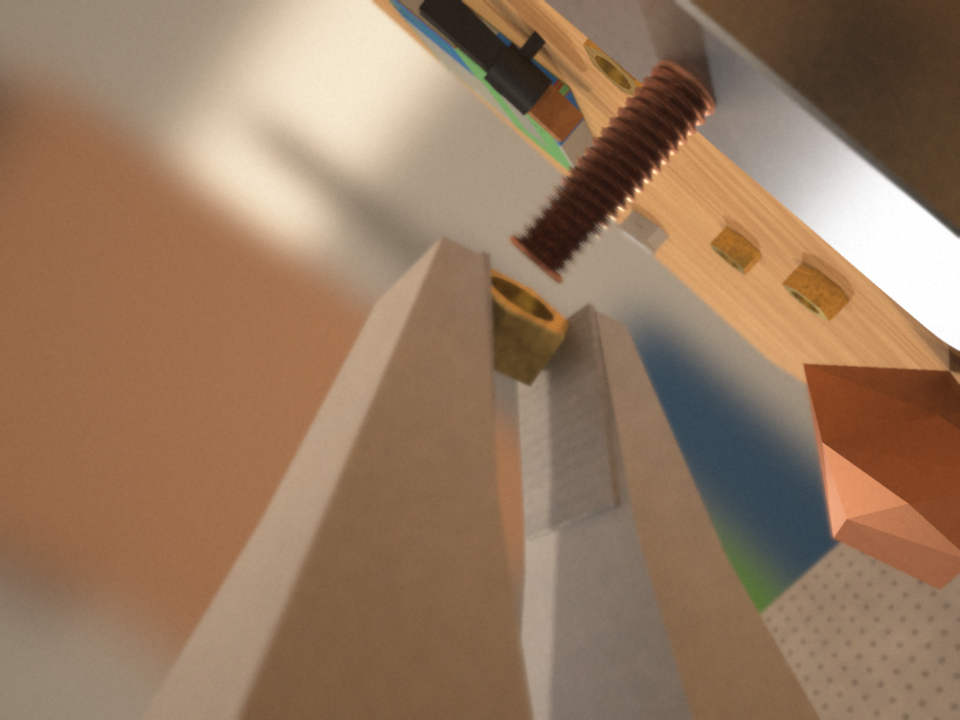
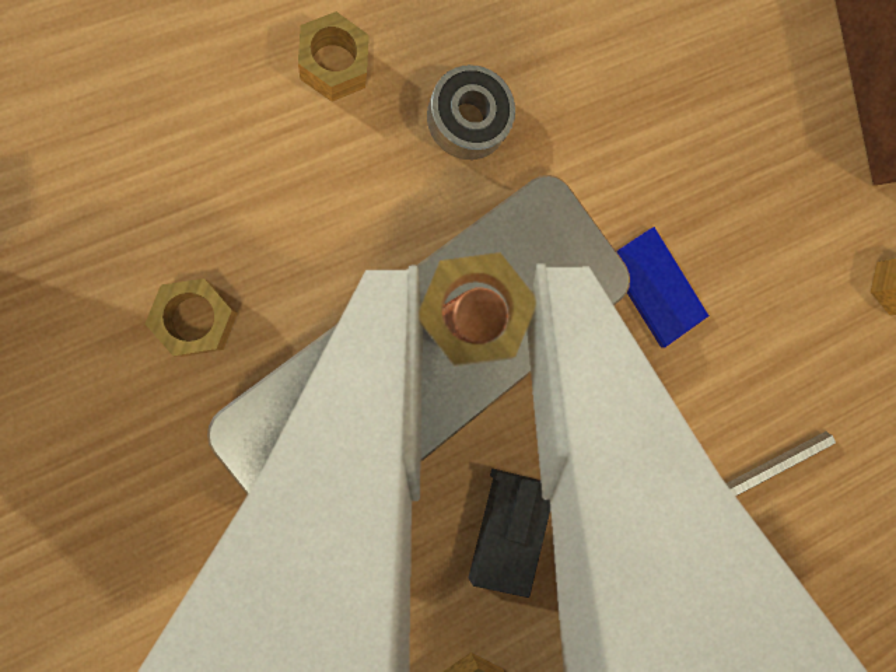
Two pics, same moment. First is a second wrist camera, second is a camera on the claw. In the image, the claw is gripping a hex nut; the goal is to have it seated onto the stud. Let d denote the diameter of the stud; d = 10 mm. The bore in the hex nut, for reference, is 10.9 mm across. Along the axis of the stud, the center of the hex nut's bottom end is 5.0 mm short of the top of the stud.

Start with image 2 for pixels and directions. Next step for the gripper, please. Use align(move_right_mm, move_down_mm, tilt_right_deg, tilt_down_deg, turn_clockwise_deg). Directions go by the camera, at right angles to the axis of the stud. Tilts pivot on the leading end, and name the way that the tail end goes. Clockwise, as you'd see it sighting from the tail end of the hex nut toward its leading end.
align(2.2, -0.4, 11, 2, 0)
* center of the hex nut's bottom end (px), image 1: (521, 298)
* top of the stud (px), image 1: (534, 261)
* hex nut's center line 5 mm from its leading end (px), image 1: (503, 326)
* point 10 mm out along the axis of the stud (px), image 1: (487, 315)
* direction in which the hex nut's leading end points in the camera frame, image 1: [0.52, -0.79, -0.33]
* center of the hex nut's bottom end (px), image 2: (475, 315)
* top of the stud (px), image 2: (481, 315)
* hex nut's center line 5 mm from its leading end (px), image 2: (476, 311)
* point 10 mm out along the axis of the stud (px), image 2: (496, 309)
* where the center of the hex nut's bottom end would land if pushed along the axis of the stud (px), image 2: (469, 317)
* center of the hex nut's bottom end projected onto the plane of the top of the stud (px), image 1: (545, 271)
